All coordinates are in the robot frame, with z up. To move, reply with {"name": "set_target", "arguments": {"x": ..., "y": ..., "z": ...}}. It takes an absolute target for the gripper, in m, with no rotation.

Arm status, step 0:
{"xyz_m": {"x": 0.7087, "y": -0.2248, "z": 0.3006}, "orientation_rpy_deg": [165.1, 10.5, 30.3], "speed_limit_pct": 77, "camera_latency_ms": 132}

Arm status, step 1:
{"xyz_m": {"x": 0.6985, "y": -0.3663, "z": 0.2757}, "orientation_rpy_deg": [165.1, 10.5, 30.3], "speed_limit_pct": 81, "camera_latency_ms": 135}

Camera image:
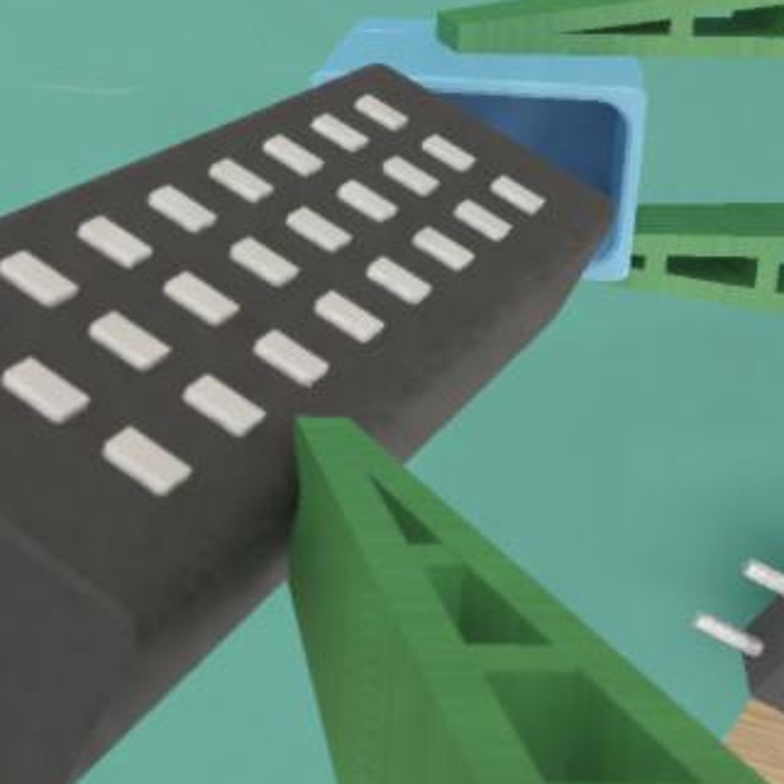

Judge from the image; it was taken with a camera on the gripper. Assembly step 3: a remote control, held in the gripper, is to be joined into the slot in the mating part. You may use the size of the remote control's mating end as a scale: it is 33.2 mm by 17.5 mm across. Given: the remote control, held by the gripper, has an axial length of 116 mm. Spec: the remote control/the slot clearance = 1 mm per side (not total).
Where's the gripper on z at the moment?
0.2757 m
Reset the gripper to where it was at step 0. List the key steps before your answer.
Now at {"x": 0.6985, "y": -0.3663, "z": 0.2757}
Move by {"x": 0.0102, "y": 0.1415, "z": 0.0249}
x: 0.6985 + 0.0102 = 0.7087
y: -0.3663 + 0.1415 = -0.2248
z: 0.2757 + 0.0249 = 0.3006
=> {"name": "set_target", "arguments": {"x": 0.7087, "y": -0.2248, "z": 0.3006}}
